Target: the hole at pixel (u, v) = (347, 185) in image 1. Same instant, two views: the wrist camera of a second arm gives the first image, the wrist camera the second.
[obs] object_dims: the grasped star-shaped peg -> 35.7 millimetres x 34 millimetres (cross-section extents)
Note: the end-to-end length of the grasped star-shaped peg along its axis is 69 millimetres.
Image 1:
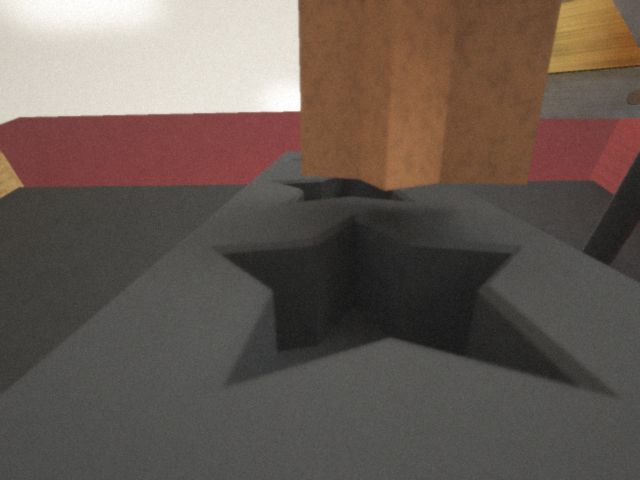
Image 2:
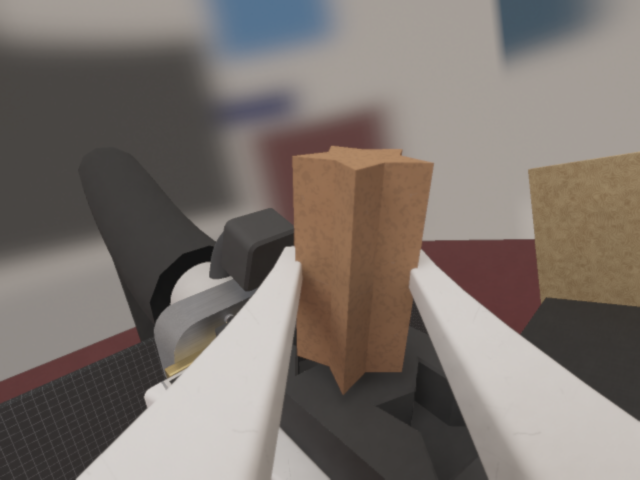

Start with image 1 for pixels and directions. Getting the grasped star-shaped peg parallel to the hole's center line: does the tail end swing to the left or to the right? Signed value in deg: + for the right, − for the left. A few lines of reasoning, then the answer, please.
Tip at (405, 175)
20 mm back along its center line: (414, 49)
If it were straight, that would be at (415, 47)
The difference has a component of 0.2 px to the right
At about 6.49 px/mm, that's 0.2 / 6.49 = 0.0 mm
Its tail end leans asin(0.0 / 20) = 0° that way
Answer: 0
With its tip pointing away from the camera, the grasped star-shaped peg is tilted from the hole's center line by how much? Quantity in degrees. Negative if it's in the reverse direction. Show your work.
If it were straight, the grasped star-shaped peg would be seen about 80° from end-on
It's seen about 84° from end-on
Its tail end leans 84 - 80 = 4° further from the camera, so its tip points nearer to the camera
Answer: -4
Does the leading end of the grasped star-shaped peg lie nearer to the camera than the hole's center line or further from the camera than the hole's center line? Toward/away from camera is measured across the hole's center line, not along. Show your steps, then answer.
Image 1: tip at (405, 175), hole at (347, 185)
Image 2: tip at (349, 351), hole at (451, 411)
Let g be the gap along the axis, d the offset away from image 1's camera, and s the offset to the right in image 1
s ≈ 12.7 mm
In image 1 it looks 1.7 mm out along the axis: 0.98 g + 0.2 d - 0.01 s = 1.7
In image 2 it looks -35.5 mm across the axis (right is positive): 0.91 d - 0.41 s = -35.5
Solving: g = 8.7 mm, d = -33.3 mm
Answer: nearer
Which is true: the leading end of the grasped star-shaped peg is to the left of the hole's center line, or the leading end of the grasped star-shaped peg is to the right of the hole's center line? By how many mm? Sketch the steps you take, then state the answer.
Tip at (405, 175), hole at (347, 185)
Gap along the axis ≈ 8.6 mm
Pushed straight in, it lands at (401, 221)
Its miss has a component of 53.4 px to the right
Scale that way ≈ 4.21 px/mm
Offset = 53.4 / 4.21 = 12.7 mm
Answer: right, 12.7 mm
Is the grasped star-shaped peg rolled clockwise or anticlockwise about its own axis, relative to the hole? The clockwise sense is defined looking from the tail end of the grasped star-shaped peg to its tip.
anticlockwise
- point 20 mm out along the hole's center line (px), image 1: (348, 110)
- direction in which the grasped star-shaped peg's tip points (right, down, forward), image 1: [0.00, 0.95, 0.30]
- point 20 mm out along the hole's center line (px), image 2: (460, 361)
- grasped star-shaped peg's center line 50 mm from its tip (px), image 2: (358, 220)
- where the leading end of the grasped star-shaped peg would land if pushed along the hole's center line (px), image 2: (349, 370)
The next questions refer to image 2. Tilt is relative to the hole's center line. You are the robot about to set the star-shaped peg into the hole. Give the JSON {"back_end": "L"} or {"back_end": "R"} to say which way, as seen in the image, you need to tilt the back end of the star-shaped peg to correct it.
{"back_end": "L"}
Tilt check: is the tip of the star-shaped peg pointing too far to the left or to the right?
left
